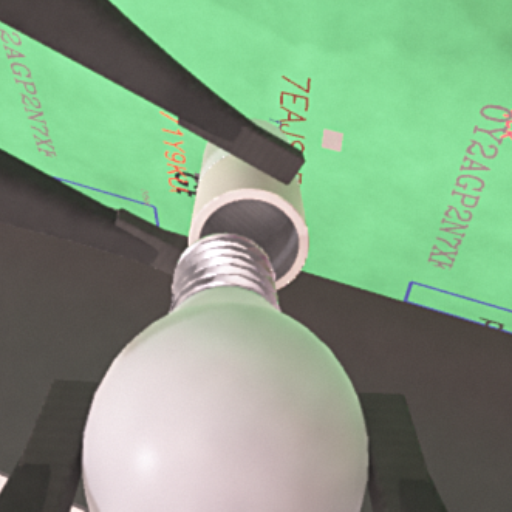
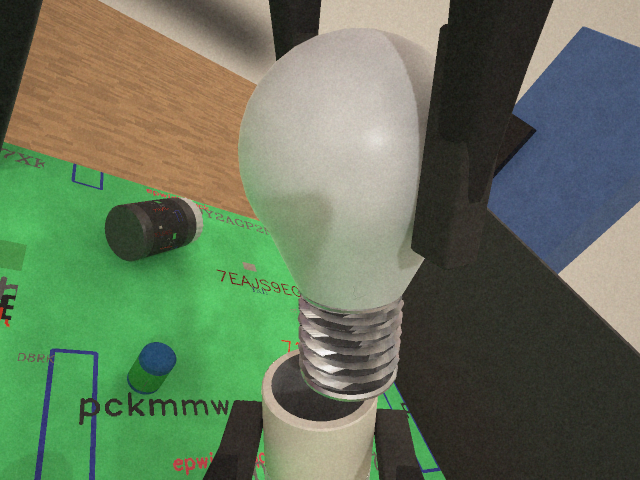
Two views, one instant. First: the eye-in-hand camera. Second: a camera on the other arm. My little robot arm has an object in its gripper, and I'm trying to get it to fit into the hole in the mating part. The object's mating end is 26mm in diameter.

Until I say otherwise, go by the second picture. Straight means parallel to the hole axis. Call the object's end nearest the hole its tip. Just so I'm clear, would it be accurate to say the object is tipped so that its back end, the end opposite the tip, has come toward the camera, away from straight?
No

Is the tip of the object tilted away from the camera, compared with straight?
No

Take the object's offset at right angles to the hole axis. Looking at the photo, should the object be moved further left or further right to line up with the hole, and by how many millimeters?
Further left, 7.3 mm

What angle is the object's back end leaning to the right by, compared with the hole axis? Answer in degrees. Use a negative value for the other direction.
-1

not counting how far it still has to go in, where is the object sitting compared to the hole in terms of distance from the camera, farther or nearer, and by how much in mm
nearer, 2.6 mm

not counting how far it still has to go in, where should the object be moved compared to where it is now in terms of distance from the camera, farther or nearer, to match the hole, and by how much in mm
farther, 2.6 mm
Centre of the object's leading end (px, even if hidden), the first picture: (224, 275)
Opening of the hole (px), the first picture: (248, 244)
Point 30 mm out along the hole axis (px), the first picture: (248, 311)
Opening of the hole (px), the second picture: (319, 382)
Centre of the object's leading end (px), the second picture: (348, 368)
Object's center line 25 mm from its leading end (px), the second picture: (350, 284)
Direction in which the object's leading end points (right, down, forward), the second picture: [0.00, 0.93, 0.37]
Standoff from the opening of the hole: 7.6 mm
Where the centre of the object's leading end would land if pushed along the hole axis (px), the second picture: (346, 391)
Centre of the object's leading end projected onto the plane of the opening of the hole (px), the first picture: (225, 260)
